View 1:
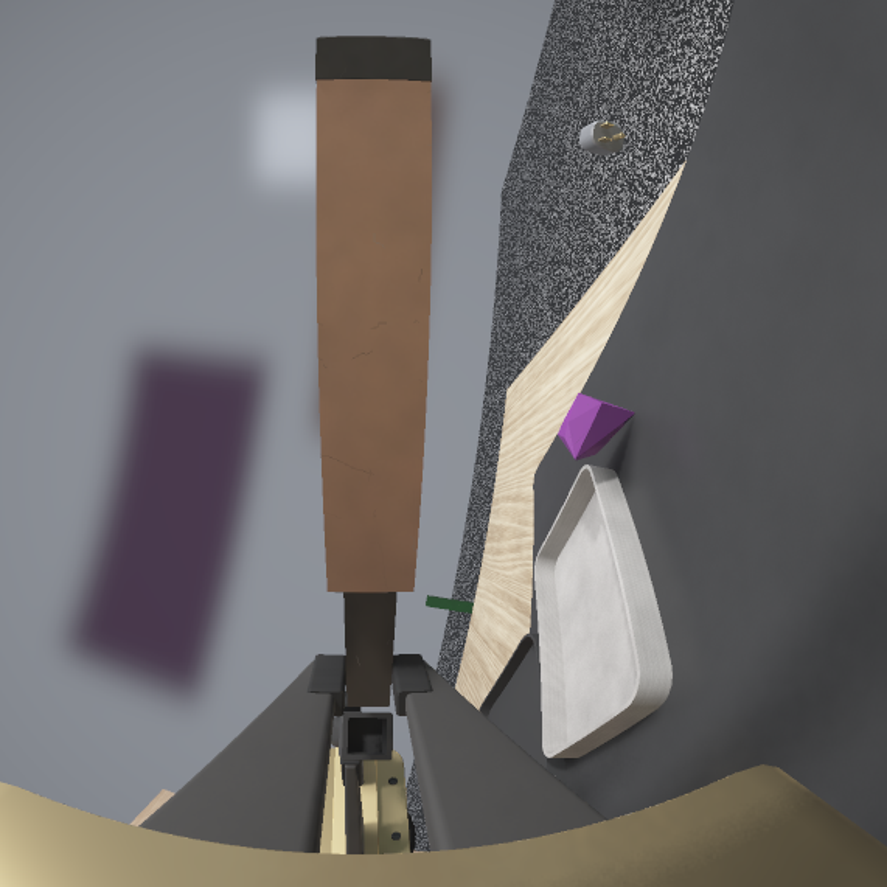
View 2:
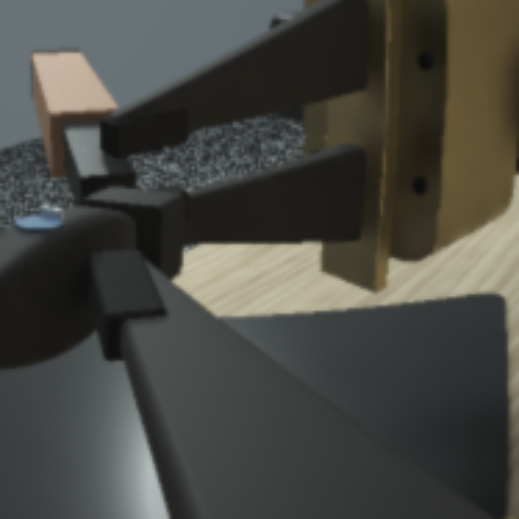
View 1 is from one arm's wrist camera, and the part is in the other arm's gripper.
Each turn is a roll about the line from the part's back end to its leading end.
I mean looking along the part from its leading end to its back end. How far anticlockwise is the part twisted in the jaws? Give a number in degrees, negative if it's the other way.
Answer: 3

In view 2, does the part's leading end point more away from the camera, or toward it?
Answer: Away

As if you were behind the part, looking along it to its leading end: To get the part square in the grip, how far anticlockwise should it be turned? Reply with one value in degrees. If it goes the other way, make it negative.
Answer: 3
